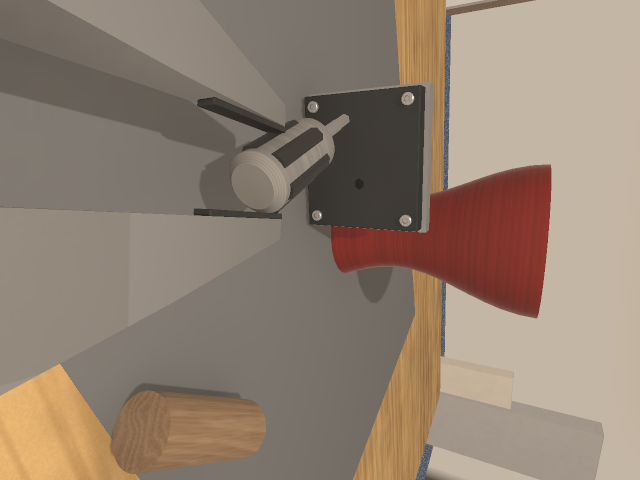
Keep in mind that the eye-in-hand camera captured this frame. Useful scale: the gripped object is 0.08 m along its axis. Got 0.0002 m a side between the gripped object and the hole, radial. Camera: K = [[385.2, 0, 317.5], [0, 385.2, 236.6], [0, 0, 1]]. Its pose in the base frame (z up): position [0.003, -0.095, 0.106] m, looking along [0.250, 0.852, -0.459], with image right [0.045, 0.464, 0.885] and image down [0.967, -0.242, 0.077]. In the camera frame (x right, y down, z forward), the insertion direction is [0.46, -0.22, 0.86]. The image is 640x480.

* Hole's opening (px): [358, 184]
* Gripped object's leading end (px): [344, 119]
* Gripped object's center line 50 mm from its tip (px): [296, 155]
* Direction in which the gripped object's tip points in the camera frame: [0.42, -0.50, 0.76]
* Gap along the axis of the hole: 11.1 mm
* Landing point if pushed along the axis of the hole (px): [354, 120]
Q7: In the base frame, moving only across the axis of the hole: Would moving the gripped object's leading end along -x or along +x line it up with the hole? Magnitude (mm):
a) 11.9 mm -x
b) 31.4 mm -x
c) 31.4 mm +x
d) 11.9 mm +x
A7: c
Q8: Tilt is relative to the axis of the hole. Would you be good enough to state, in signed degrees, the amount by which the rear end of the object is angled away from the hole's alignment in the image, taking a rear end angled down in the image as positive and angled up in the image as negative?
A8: +17°
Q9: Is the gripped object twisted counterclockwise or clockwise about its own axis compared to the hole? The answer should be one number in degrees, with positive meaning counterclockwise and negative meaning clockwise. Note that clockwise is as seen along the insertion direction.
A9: 1
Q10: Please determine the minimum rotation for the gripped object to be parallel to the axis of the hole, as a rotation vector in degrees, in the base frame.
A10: [1, 0, -17]
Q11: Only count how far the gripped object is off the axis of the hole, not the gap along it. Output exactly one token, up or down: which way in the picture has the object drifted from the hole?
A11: up
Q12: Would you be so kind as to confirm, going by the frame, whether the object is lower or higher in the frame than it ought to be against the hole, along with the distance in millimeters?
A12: Higher, 31.4 mm
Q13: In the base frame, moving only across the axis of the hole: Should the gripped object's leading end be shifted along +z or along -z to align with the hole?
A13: +z
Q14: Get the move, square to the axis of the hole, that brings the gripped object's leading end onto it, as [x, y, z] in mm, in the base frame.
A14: [31.4, -0.7, 2.2]
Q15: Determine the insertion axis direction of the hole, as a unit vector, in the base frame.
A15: [0.02, 1.00, 0.00]
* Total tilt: 17°
